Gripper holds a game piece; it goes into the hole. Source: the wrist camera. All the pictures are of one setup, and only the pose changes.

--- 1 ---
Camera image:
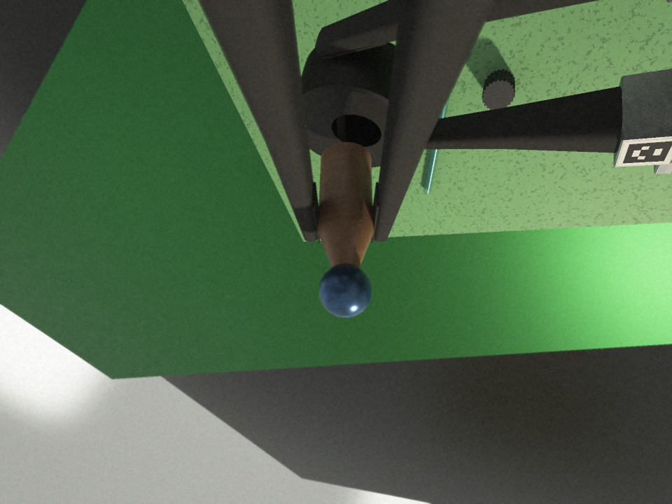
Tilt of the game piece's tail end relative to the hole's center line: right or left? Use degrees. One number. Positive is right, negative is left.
11
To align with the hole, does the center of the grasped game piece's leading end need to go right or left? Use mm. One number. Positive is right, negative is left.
1.5
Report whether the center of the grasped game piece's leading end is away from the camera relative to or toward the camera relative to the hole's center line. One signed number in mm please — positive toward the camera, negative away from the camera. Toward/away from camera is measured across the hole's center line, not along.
-1.6
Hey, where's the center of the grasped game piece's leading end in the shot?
(345, 158)
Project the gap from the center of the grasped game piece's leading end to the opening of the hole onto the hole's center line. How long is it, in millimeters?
12.2 mm

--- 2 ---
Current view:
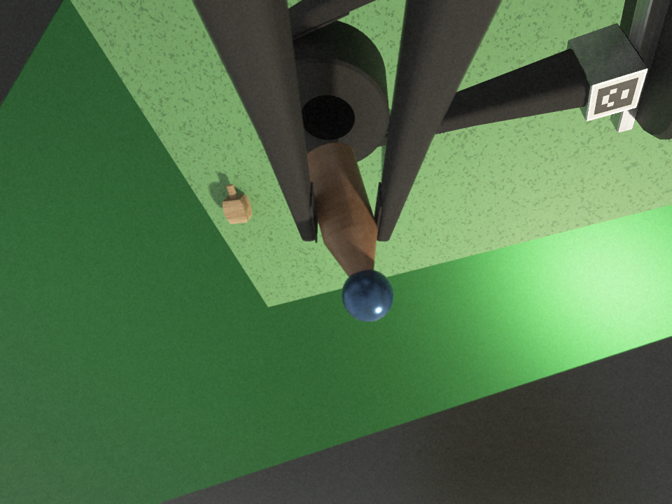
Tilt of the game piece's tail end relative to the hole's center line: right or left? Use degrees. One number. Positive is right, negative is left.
16
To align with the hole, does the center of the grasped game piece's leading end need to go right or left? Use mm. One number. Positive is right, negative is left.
-0.8
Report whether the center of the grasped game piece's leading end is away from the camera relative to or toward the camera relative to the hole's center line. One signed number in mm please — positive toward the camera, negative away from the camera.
-9.7
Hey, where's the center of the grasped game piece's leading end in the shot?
(328, 157)
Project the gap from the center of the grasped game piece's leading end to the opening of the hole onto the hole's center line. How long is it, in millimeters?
10.3 mm

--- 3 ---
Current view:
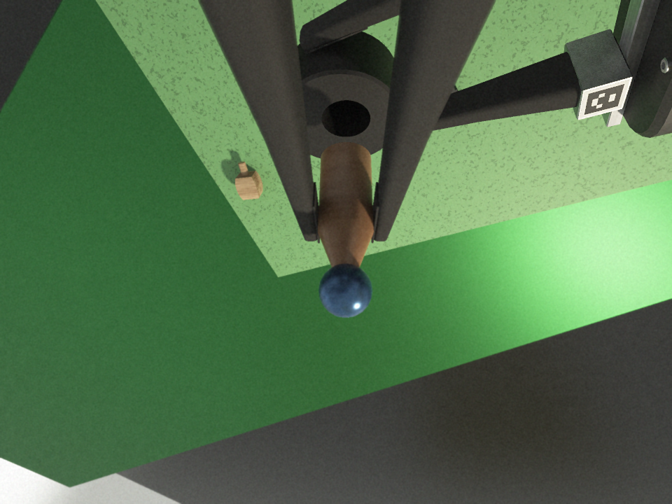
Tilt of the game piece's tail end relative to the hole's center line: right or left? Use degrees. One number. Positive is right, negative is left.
0
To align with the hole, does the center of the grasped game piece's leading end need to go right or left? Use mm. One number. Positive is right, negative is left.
0.0
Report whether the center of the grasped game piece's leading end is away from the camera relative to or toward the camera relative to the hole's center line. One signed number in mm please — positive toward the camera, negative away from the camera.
0.0
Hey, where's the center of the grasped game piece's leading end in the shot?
(345, 158)
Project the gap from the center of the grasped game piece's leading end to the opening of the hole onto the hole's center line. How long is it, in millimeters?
20.8 mm

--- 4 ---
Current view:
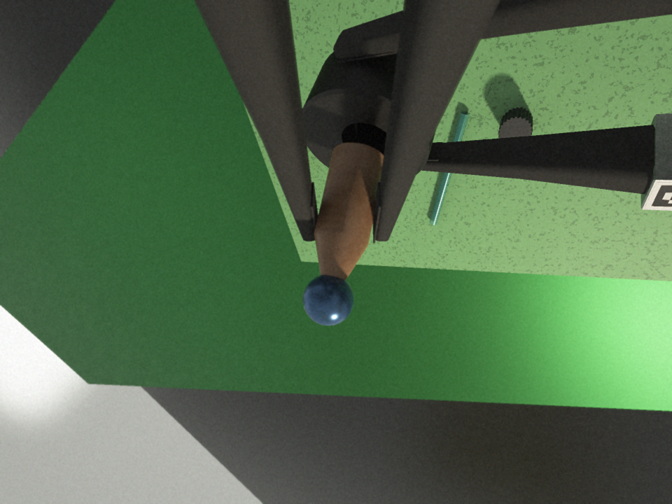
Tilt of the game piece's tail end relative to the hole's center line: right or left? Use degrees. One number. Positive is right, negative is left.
8
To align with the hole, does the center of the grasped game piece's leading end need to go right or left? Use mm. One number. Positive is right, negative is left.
1.3
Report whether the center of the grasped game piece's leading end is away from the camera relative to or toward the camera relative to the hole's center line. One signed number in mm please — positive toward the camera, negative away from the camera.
-2.1
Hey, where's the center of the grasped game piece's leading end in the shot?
(359, 155)
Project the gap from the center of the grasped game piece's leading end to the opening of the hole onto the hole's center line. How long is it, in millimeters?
5.1 mm

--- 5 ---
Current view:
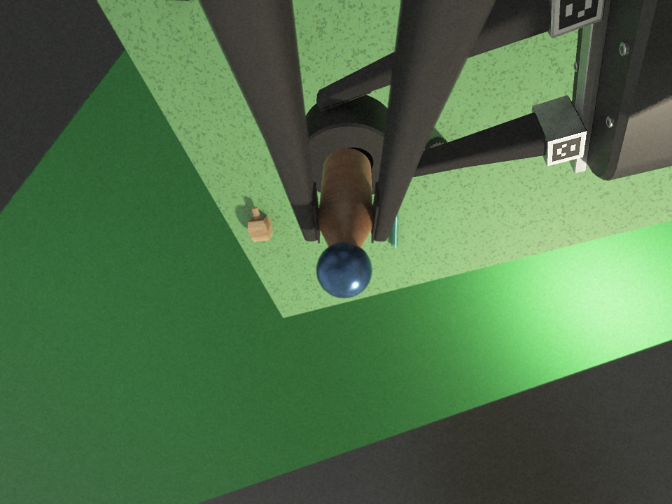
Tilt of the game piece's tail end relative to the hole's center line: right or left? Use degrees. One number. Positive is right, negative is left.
0
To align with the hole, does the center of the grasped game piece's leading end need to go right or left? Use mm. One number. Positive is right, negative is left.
2.8
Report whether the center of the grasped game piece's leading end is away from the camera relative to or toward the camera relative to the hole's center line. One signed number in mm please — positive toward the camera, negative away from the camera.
20.9
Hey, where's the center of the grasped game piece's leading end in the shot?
(347, 168)
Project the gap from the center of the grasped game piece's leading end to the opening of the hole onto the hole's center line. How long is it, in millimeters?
25.7 mm

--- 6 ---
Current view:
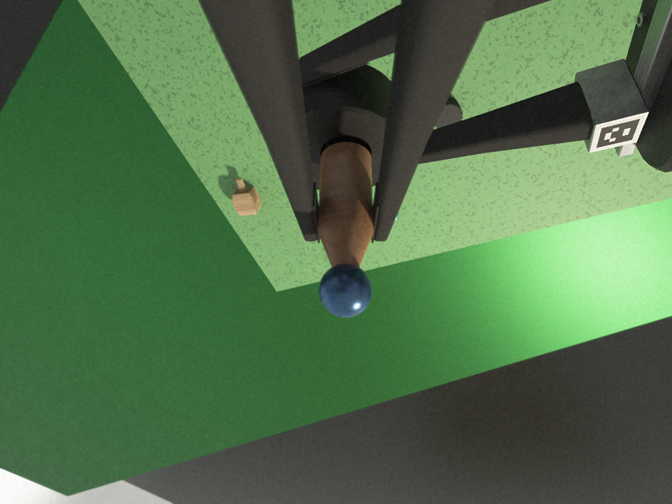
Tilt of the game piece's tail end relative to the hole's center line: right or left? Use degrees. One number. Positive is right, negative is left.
0
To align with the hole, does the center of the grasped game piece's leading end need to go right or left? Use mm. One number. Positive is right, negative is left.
0.0
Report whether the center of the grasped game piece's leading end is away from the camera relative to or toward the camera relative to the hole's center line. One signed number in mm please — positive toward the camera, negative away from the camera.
0.1
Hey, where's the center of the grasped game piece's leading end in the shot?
(345, 158)
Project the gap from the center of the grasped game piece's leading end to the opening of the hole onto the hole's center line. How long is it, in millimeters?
2.4 mm
